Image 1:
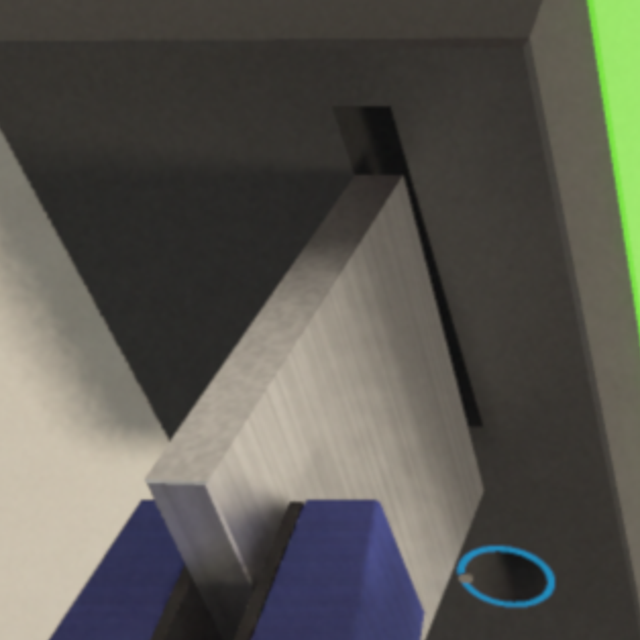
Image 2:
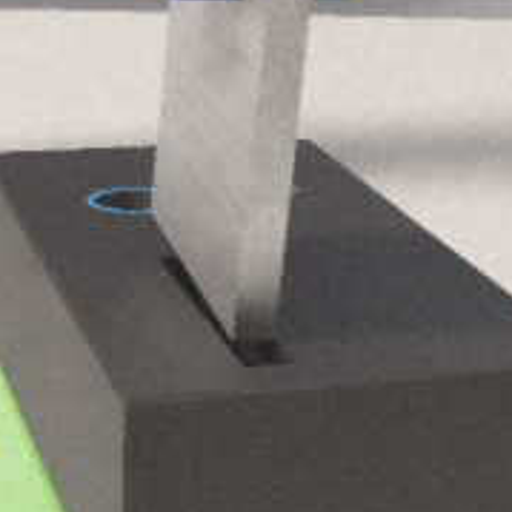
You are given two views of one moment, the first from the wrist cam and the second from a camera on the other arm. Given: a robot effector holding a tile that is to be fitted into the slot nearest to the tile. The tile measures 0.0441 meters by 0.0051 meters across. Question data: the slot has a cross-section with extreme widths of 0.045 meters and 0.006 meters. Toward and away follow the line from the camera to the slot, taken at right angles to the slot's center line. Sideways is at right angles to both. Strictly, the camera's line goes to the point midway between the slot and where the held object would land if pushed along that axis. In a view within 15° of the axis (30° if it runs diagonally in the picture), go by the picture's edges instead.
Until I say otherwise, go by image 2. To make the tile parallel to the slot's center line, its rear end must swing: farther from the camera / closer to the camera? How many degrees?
4° farther

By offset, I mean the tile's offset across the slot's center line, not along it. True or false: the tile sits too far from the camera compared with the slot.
True

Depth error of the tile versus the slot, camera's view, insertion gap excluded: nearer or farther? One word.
farther
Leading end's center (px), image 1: (426, 347)
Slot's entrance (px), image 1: (416, 284)
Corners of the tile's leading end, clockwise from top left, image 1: (355, 173), (403, 174), (484, 489), (444, 488)
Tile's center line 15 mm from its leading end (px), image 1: (384, 428)
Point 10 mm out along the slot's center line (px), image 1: (394, 342)
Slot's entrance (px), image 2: (220, 306)
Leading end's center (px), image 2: (207, 271)
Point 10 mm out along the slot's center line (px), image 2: (222, 229)
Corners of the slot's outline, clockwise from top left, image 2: (157, 257), (200, 254), (294, 363), (244, 367)
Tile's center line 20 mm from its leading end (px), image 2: (222, 125)
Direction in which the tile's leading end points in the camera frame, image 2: [-0.13, 0.96, 0.25]
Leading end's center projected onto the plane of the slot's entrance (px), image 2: (207, 288)
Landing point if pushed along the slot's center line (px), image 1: (430, 333)
